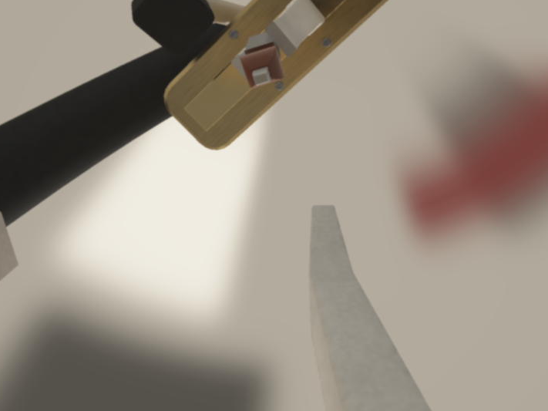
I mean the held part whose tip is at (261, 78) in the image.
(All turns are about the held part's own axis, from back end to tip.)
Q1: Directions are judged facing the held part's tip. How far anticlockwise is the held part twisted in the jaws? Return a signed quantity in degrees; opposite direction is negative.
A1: -26
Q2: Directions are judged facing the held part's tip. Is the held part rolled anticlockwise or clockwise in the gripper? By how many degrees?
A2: Clockwise, 26 degrees
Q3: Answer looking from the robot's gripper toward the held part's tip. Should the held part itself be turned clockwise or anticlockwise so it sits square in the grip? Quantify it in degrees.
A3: Clockwise, 26 degrees
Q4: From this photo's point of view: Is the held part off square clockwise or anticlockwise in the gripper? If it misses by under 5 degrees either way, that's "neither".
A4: Clockwise
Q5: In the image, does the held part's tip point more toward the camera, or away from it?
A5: Toward
